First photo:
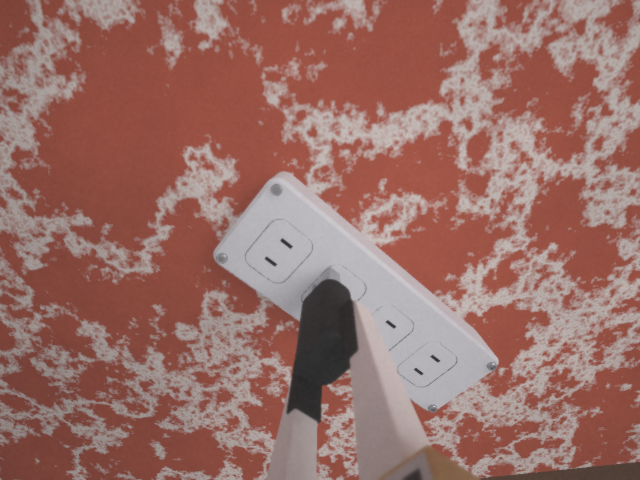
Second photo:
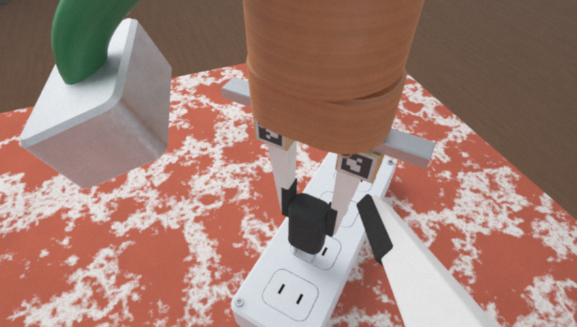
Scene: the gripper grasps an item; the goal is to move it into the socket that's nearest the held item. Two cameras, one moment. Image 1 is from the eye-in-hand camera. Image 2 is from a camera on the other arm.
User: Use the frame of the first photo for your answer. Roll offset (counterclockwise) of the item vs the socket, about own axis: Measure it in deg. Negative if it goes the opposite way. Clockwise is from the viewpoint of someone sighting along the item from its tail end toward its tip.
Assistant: 1

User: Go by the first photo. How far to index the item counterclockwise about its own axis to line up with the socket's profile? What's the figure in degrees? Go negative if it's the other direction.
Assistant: -1

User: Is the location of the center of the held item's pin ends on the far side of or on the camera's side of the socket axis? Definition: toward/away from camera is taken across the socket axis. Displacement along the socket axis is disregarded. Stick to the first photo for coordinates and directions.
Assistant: camera's side

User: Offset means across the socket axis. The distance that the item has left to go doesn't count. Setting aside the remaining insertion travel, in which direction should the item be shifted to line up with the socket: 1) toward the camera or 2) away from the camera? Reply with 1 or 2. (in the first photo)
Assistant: 2

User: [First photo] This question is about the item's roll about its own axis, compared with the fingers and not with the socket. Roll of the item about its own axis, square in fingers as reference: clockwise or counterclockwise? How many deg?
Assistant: 0°

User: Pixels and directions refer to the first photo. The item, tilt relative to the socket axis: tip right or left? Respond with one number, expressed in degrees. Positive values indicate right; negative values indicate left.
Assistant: 0

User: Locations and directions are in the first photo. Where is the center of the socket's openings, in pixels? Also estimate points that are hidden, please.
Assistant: (333, 294)

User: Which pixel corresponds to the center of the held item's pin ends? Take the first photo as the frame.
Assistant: (325, 279)

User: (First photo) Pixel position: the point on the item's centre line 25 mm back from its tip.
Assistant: (326, 307)

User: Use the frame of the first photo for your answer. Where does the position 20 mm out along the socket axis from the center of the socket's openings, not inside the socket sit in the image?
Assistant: (334, 317)

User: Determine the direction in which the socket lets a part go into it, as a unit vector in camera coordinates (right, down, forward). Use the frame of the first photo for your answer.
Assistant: [0.01, -0.35, 0.94]

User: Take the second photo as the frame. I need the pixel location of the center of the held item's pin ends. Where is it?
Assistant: (304, 254)

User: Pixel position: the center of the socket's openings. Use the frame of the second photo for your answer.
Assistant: (316, 247)

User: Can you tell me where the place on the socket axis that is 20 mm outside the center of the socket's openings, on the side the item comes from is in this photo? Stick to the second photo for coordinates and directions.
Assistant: (318, 231)

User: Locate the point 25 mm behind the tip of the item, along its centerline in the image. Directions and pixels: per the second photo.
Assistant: (306, 235)

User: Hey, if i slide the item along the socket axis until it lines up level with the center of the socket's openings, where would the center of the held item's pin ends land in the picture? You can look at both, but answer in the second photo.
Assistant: (304, 255)

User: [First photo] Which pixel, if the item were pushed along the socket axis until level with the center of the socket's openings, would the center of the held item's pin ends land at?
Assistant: (325, 279)

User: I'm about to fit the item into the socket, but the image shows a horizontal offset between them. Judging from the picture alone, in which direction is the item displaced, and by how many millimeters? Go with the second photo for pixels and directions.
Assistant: Left, 6.8 mm.

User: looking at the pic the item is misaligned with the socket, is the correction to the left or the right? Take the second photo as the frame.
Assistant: to the right
